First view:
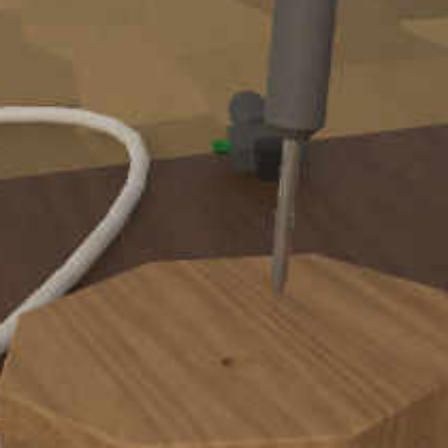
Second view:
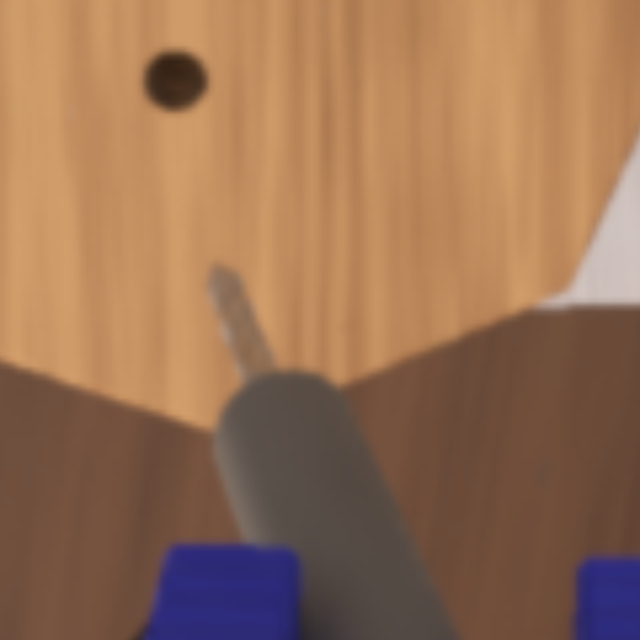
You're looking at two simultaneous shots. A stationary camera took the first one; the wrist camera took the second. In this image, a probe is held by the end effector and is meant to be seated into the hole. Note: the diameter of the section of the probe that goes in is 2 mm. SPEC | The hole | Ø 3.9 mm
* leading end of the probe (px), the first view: (277, 300)
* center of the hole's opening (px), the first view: (238, 361)
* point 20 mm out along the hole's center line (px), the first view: (230, 203)
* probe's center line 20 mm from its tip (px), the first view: (293, 131)
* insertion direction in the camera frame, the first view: [0.04, 0.97, 0.23]
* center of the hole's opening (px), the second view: (175, 81)
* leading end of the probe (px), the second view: (215, 263)
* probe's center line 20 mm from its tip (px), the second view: (280, 425)
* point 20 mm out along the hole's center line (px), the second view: (175, 208)
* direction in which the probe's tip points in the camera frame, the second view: [-0.23, -0.23, 0.94]
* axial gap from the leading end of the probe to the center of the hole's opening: 10.0 mm
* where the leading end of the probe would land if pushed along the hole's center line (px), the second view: (212, 196)
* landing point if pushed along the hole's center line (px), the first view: (280, 381)
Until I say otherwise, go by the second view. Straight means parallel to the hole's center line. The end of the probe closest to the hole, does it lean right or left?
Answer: It leans left.
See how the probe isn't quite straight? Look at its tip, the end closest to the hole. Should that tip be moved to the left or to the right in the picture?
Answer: Right
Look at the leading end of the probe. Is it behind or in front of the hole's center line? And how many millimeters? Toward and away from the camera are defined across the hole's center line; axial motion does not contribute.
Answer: 7.5 mm behind
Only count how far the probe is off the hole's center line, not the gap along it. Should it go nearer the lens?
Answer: Yes
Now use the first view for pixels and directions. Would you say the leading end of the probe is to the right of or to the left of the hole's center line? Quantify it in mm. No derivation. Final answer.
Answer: 4.9 mm right
